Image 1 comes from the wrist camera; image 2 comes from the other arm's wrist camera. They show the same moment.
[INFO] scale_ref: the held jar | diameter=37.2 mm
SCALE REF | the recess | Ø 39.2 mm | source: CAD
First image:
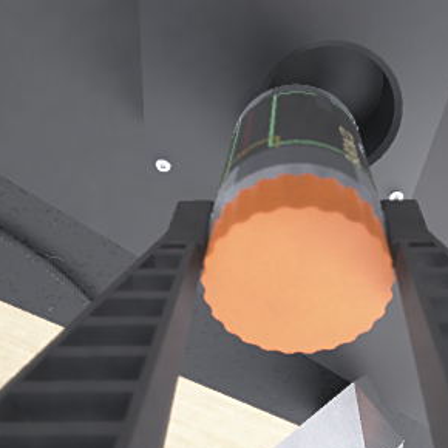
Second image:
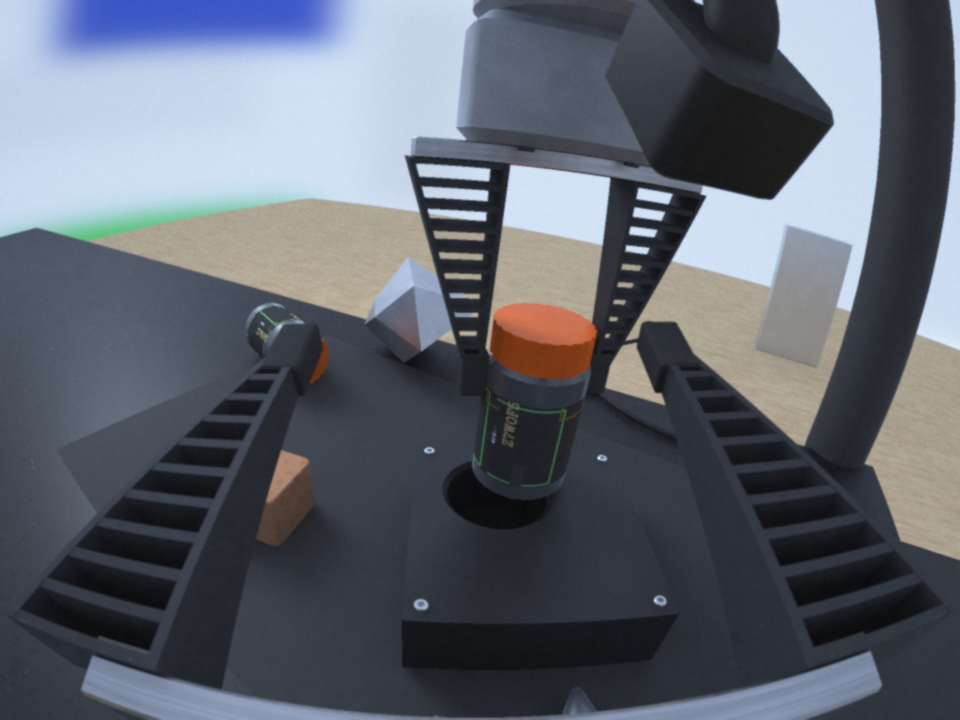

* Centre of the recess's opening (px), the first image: x=329, y=116
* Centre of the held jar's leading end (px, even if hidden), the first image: x=296, y=144
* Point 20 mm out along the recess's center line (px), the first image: x=333, y=147
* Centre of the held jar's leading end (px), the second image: x=518, y=471
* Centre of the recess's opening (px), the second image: x=497, y=491
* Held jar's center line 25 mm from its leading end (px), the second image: x=527, y=420
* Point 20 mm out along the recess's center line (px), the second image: x=504, y=449
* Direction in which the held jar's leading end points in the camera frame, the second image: [-0.10, 0.88, 0.46]
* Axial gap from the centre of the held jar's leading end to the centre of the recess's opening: 3.4 mm
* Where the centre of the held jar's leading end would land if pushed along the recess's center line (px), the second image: x=516, y=478
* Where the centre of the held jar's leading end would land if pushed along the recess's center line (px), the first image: x=296, y=139
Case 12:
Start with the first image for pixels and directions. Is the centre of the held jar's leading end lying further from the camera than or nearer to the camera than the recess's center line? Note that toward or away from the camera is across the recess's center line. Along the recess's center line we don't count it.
Further
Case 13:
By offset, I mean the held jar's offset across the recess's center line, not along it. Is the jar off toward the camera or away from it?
away
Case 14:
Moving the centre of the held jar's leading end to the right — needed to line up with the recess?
Yes
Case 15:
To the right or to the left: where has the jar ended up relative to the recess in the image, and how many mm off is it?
To the left, 10.3 mm
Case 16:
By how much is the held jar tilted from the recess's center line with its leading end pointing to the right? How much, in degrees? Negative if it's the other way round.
-0.4
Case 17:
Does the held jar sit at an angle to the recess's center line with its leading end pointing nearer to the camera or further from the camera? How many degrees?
Further, 2.8 degrees
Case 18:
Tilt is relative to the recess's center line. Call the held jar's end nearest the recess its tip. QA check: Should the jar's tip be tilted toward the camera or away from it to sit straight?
The tip should be tilted 2.8° toward the camera.
